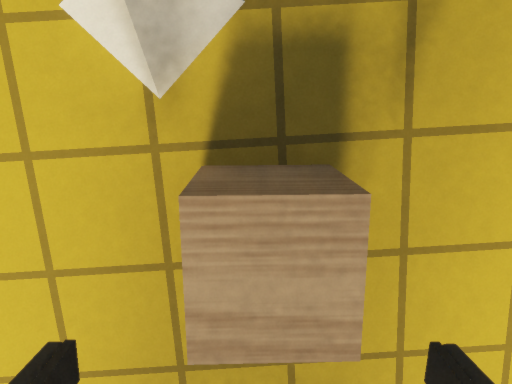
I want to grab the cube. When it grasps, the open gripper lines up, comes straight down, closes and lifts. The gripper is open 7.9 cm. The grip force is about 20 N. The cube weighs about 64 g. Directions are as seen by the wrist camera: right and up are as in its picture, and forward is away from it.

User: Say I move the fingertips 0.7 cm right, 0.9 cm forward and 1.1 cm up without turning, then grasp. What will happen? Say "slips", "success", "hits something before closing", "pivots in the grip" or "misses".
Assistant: misses
